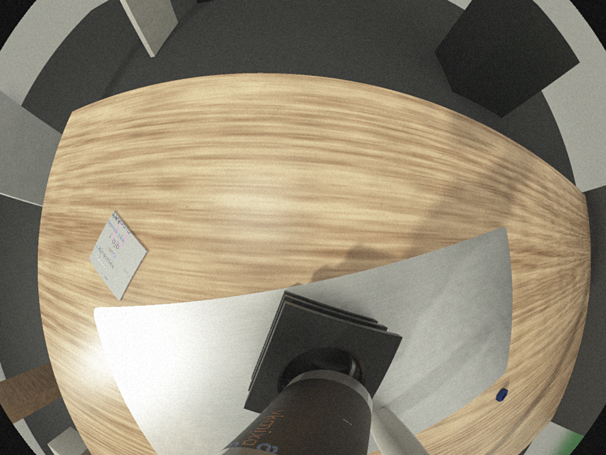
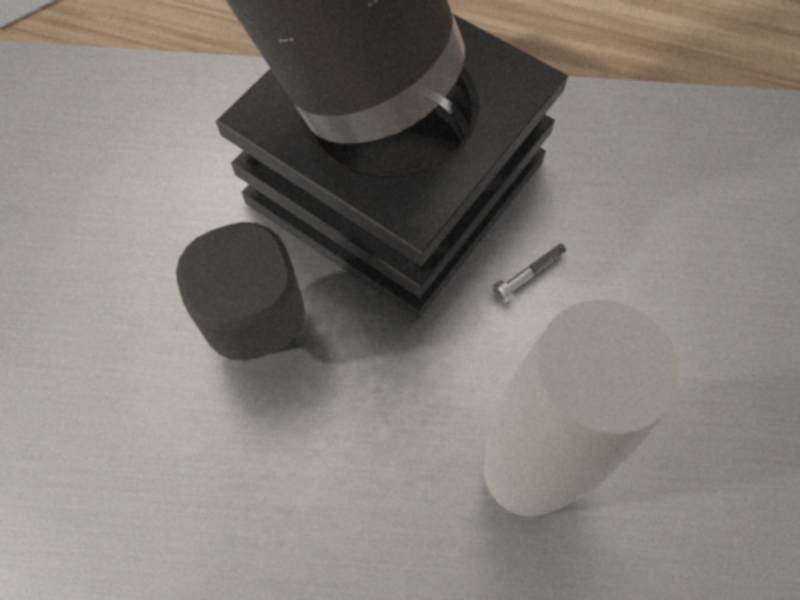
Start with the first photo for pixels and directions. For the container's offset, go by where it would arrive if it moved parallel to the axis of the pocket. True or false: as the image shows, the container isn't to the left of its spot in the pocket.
False

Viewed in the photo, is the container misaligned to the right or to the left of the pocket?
Left

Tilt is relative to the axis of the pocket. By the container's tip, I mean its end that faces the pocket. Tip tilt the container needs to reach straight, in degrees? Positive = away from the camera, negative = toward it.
-10°

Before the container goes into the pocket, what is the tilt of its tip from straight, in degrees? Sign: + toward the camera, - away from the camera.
-10°

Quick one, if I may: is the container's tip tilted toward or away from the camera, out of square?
Away

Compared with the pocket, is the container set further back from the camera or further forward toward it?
Further back

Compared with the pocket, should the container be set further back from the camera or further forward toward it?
Further forward

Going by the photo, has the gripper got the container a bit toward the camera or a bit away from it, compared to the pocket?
A bit away from the camera, 5.1 mm.

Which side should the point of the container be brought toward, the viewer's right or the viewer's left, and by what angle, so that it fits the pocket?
The viewer's left, 22°
